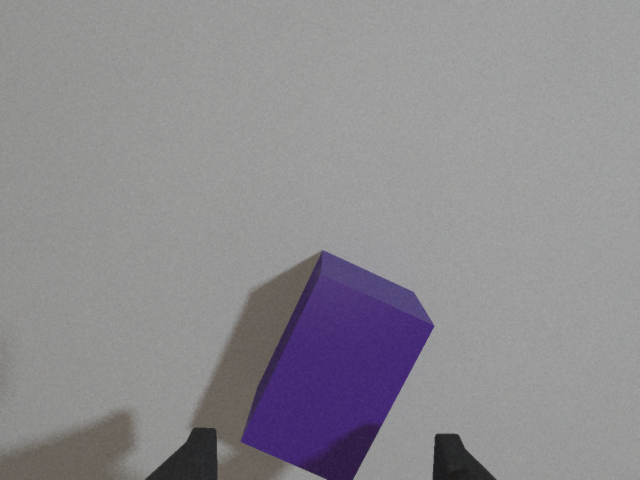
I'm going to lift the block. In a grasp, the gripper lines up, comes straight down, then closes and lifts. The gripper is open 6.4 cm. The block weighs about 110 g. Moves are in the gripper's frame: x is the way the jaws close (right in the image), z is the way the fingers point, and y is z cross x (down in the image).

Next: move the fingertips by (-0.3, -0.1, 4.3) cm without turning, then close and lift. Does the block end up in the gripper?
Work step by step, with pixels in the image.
Open fingertips: (234, 387) and (402, 391)
Their height above the table: 2.7 cm
Way in: clear.
The fingers overlap it by 1.6 cm from their tips.
Width at the pads: 5.3 cm
Once gripped, the pads press on it about 10° from head-on.
Weight: about 110 g
Center of mass: (334, 360), 1.0 cm horizontally from the middle of where it's gripped
The pads can hold that.
Answer: Yes

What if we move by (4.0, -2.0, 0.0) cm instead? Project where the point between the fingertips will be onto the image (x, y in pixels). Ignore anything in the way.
(464, 397)
